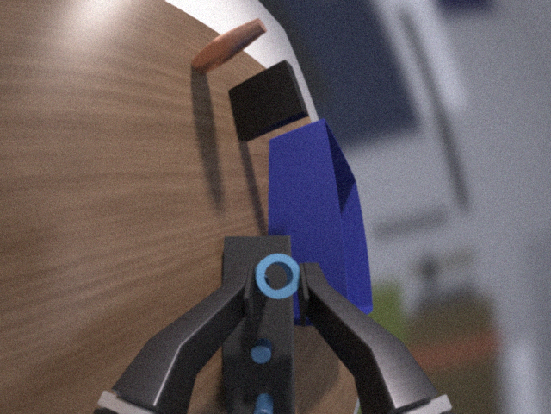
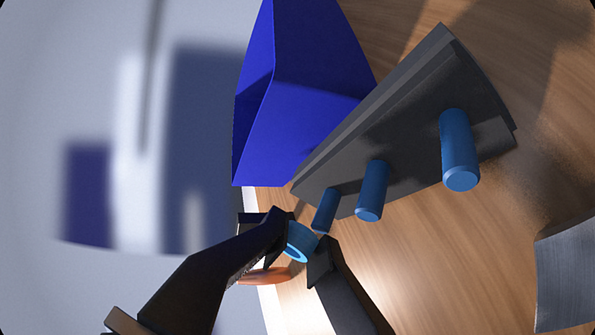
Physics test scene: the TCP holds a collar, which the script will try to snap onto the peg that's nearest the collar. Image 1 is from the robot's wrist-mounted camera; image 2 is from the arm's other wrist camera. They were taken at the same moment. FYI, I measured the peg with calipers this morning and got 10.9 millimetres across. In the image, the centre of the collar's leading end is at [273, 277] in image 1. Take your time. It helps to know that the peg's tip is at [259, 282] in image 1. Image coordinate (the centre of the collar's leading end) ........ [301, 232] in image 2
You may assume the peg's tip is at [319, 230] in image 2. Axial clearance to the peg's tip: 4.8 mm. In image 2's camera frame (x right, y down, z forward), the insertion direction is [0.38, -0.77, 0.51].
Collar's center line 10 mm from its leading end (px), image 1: [277, 276]
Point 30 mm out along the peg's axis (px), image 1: [253, 277]
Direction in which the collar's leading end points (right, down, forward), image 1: [-0.19, 0.35, 0.92]
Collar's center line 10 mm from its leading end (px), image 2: [291, 247]
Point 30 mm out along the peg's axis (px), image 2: [298, 281]
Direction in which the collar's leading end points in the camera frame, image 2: [0.52, -0.64, 0.56]
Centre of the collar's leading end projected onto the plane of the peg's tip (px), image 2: [305, 224]
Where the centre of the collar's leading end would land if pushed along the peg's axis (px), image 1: [274, 278]

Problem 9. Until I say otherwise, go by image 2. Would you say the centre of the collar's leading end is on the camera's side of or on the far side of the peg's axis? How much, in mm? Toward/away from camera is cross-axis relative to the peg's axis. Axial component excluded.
1 mm to the camera's side

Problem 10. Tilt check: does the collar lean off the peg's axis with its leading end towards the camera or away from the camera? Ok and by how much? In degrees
6° away

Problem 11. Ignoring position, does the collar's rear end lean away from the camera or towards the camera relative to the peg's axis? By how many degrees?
6° towards

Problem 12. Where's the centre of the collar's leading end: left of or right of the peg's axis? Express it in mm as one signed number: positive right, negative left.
-8

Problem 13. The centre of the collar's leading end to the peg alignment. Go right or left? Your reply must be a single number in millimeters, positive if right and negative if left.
8

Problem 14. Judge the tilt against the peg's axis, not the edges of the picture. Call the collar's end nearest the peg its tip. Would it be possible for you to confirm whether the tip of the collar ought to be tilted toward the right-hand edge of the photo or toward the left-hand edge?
It ought to be tilted toward the left-hand edge.

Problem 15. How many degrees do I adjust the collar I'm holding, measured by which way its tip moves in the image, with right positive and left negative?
-10°
